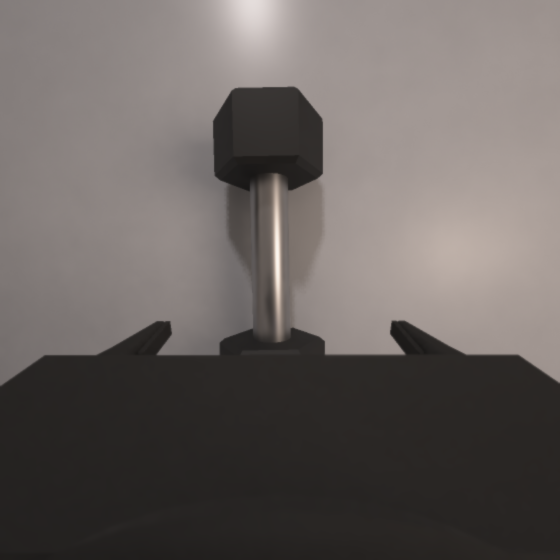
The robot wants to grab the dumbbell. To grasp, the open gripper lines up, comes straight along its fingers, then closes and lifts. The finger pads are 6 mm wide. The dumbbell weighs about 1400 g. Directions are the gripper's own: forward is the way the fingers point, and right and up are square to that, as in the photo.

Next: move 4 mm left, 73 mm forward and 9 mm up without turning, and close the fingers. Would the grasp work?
Yes
